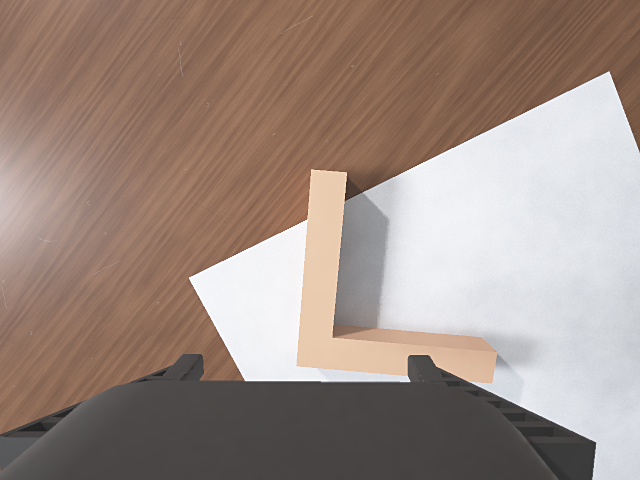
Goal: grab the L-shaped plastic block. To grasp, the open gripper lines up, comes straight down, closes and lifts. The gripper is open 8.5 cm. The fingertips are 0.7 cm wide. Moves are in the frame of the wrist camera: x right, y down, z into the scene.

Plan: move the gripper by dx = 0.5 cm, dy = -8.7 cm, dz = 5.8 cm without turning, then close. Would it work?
Yes

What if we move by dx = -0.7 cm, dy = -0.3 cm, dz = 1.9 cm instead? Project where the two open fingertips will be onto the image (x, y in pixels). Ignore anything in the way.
(202, 342) and (382, 343)

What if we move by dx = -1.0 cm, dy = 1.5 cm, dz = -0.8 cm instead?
(173, 410) and (387, 412)
